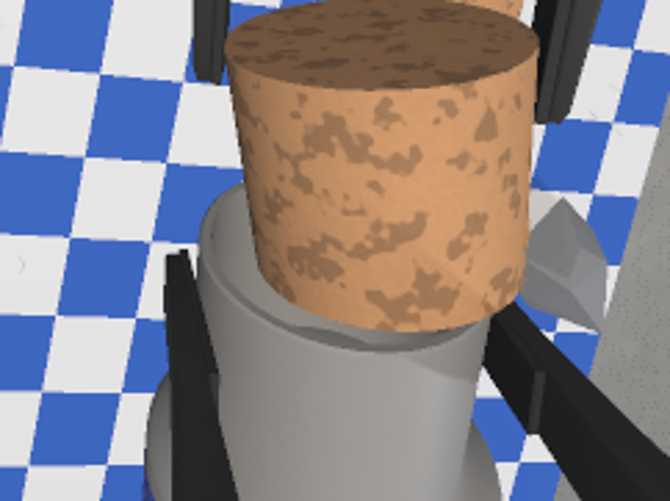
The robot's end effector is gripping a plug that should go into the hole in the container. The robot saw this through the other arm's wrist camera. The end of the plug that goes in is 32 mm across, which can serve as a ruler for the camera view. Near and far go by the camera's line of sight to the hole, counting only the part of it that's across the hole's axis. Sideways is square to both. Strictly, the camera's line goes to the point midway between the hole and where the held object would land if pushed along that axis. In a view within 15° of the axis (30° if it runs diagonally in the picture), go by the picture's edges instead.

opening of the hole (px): (341, 248)
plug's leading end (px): (384, 256)
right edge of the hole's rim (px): (481, 279)
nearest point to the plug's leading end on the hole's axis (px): (344, 223)
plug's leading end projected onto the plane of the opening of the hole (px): (381, 282)
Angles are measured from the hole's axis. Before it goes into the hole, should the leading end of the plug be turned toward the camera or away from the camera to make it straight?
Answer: away
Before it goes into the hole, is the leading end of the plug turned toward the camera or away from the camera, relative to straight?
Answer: toward
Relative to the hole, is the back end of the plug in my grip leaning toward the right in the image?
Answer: No
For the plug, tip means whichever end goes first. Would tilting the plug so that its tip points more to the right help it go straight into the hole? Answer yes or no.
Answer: no
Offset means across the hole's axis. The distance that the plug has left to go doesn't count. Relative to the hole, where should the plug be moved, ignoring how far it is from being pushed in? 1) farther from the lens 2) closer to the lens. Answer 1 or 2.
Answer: 1
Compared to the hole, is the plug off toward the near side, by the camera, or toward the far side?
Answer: Toward the near side, 4.8 mm.
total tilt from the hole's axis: 11.6°
